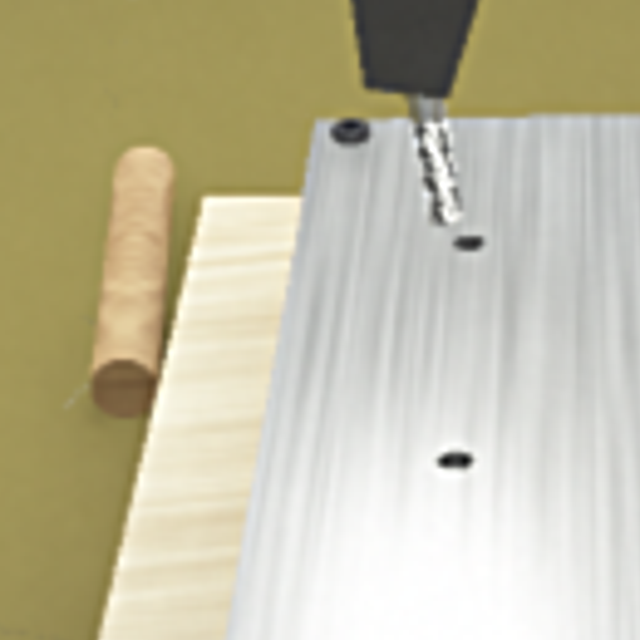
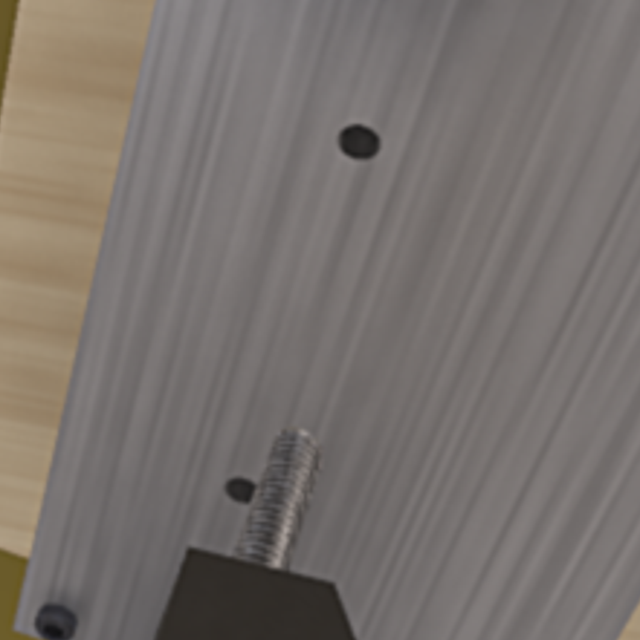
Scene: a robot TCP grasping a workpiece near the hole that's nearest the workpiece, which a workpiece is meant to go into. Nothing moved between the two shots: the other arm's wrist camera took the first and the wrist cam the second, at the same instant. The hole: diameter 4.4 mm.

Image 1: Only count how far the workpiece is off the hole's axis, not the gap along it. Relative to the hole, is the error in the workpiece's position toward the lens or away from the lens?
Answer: Toward the lens

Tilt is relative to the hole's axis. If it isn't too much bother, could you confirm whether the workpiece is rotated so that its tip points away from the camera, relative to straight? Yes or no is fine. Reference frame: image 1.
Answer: No

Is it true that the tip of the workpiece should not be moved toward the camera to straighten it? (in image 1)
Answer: Yes

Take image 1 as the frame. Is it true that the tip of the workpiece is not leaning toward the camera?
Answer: No

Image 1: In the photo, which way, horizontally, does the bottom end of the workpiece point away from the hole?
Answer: Right

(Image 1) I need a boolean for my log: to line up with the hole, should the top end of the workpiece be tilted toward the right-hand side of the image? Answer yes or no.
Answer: yes
